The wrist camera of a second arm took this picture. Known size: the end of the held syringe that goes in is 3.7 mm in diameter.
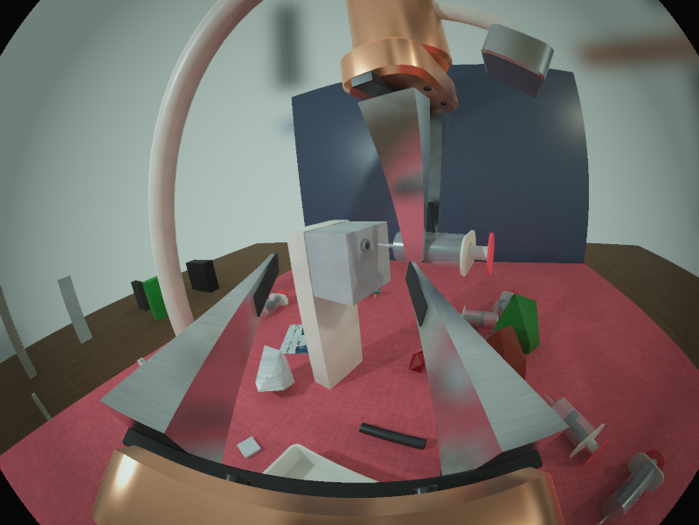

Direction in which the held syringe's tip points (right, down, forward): [-0.79, -0.10, 0.61]
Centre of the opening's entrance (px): (367, 245)
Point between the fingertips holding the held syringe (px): (422, 257)
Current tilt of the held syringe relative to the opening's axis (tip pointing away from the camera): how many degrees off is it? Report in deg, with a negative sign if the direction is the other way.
0
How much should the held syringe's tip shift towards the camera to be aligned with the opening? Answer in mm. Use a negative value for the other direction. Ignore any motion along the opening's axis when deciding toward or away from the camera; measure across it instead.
+2.8
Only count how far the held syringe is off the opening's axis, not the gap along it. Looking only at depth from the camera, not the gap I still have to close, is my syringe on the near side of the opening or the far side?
It's on the far side.
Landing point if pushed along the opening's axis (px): (369, 244)
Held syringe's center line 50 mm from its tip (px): (439, 249)
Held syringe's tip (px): (378, 244)
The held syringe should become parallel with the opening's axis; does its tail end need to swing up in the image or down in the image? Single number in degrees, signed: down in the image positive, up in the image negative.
0
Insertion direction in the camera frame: [-0.79, -0.10, 0.61]
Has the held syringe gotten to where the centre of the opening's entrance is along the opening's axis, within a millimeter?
No
